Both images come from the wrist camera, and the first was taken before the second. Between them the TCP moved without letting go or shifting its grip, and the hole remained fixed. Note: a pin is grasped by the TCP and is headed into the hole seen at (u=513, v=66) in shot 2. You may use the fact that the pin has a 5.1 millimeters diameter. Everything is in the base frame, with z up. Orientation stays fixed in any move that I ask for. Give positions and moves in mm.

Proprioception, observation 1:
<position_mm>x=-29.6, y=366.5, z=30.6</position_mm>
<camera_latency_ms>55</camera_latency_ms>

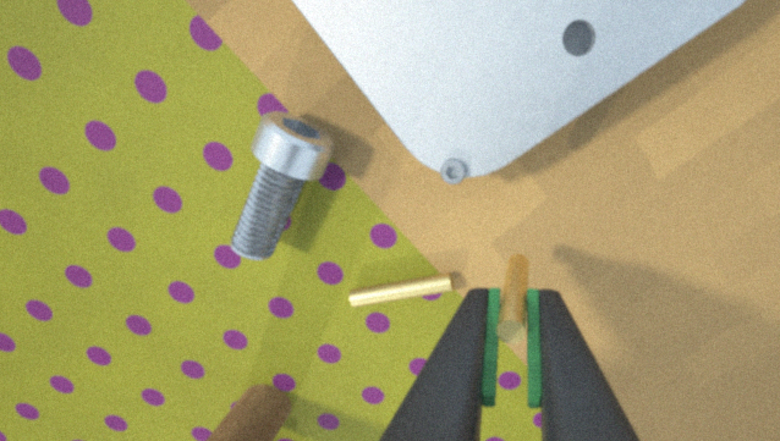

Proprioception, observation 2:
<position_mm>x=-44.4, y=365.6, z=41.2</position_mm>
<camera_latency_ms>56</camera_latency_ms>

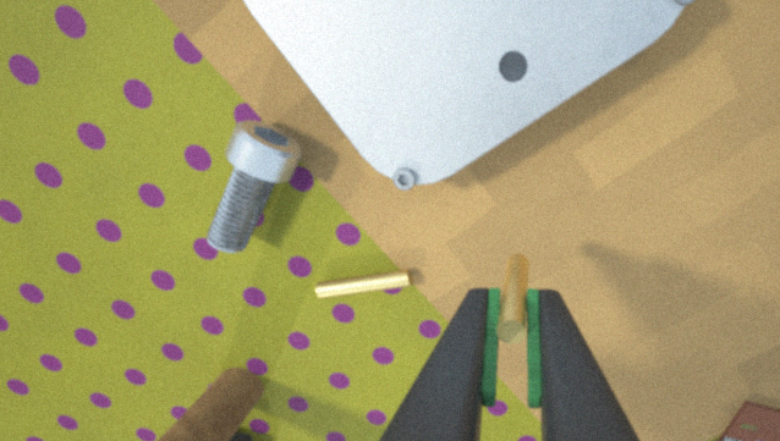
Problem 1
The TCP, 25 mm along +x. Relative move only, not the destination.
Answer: x=25.0, y=0.0, z=0.0
